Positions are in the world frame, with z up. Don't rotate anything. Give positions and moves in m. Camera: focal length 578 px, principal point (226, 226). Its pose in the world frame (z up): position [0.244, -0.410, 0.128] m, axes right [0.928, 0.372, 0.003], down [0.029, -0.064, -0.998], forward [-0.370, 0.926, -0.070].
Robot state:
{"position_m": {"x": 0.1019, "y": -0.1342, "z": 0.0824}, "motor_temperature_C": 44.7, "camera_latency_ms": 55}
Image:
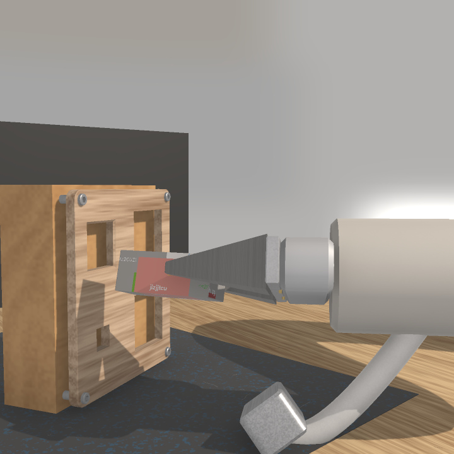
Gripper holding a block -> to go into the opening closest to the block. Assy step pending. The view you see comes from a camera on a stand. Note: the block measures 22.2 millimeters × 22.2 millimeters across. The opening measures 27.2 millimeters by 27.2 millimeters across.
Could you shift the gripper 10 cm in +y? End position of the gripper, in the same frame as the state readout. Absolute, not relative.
{"x": 0.1019, "y": -0.0342, "z": 0.0824}

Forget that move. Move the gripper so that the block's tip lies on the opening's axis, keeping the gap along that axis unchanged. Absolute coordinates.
{"x": 0.1019, "y": -0.1241, "z": 0.0957}
